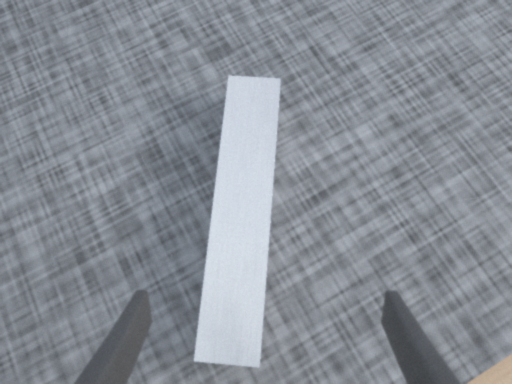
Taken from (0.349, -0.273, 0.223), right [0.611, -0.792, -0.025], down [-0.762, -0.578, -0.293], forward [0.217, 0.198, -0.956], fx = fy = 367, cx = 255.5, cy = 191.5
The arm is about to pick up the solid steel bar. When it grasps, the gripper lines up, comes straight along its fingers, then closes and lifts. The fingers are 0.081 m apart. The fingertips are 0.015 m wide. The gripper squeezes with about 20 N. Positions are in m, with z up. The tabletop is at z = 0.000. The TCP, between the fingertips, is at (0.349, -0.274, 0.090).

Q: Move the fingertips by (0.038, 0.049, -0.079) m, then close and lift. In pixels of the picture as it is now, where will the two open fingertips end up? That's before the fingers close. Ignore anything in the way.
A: (172, 201) and (306, 201)

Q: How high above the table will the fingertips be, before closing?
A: 0.011 m

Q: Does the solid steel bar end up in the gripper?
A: Yes
